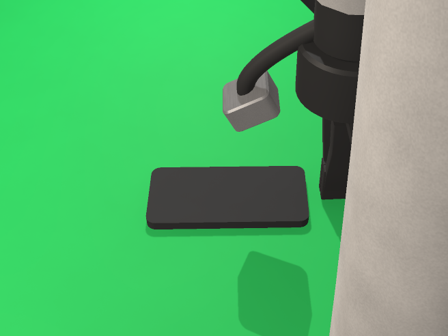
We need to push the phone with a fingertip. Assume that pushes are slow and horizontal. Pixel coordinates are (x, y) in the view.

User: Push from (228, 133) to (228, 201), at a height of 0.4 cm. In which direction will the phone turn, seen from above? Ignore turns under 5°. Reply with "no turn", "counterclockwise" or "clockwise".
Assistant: no turn

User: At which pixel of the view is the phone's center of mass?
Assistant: (228, 196)

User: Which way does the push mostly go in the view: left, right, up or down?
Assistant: down
